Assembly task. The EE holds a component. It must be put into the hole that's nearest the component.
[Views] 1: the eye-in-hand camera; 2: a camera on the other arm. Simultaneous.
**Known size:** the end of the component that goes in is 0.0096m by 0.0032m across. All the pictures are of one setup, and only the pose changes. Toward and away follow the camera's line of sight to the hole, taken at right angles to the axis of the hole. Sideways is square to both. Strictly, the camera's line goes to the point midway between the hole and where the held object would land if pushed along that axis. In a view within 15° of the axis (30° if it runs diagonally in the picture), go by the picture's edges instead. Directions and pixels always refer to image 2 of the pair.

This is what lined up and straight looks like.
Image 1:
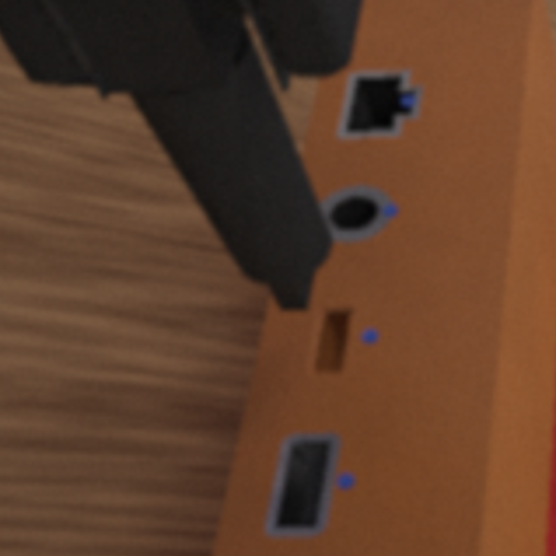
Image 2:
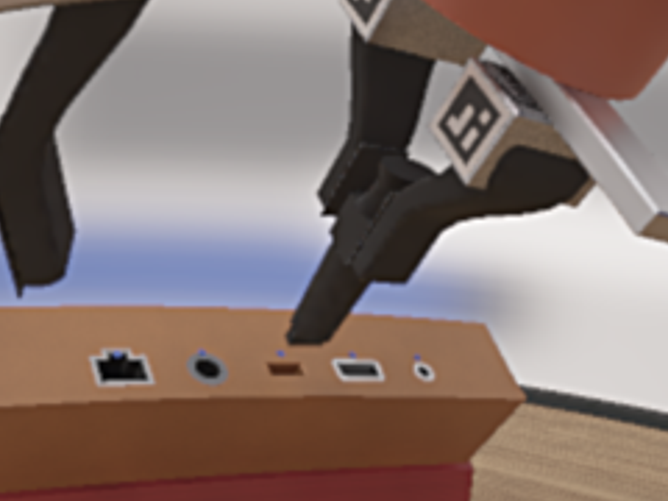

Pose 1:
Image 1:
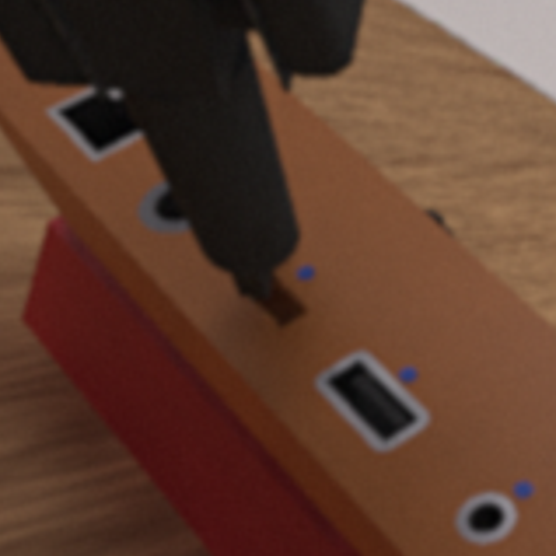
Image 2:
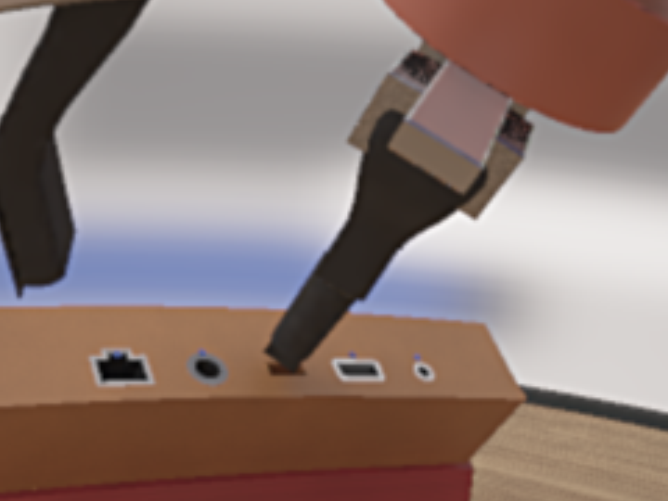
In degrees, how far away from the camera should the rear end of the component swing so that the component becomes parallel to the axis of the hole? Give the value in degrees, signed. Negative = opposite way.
-9

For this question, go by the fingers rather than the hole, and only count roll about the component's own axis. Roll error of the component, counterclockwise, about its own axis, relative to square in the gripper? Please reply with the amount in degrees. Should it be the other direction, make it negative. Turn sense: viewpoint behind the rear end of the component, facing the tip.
-2

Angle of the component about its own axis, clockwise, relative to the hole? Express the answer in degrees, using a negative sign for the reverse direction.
42

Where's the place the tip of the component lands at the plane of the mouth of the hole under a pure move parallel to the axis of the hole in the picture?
(276, 365)

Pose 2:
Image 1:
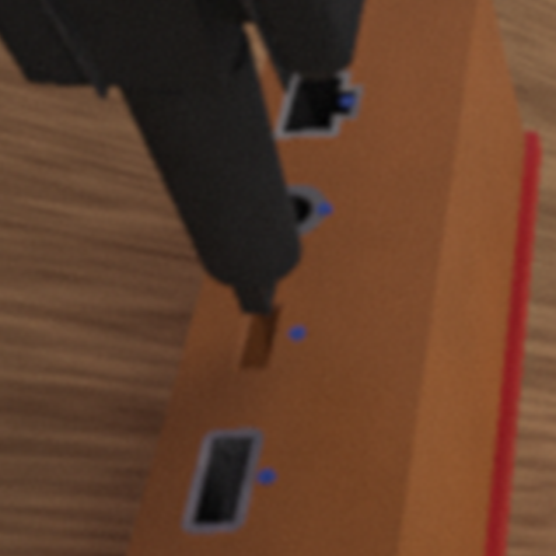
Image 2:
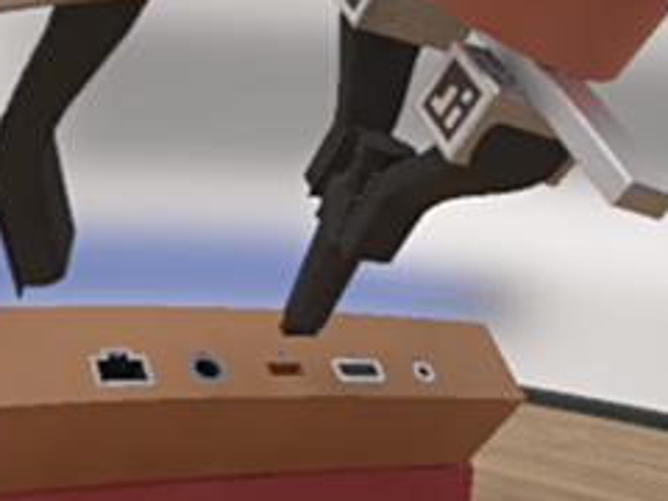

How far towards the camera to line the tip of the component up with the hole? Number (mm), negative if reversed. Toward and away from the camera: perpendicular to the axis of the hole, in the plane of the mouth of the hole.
3.6

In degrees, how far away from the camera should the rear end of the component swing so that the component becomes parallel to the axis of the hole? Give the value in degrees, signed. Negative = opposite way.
-5

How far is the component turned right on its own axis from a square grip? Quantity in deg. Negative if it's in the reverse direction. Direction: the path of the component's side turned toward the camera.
0

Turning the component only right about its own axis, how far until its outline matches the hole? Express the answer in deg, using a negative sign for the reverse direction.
0

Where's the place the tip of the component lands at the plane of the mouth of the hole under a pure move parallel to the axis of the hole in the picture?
(283, 356)

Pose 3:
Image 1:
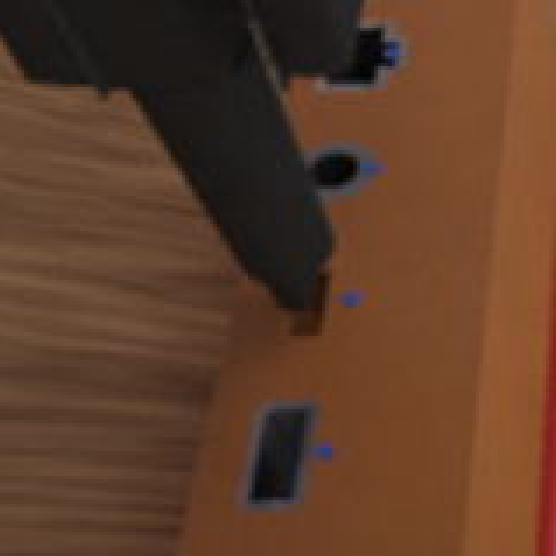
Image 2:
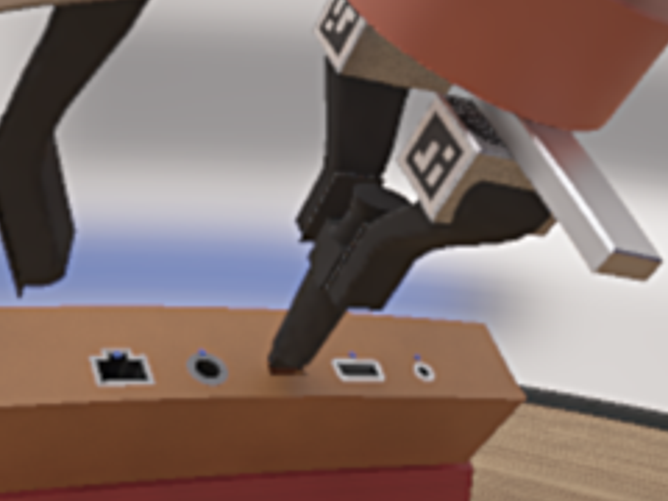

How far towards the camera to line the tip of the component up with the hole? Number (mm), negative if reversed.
-1.0

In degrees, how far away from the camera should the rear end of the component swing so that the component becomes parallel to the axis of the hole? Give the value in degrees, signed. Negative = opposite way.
1

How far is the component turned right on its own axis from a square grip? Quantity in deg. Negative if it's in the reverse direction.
-4

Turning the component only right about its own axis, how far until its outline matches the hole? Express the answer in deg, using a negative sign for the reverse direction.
4

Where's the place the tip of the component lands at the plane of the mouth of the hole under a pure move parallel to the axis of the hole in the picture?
(281, 369)
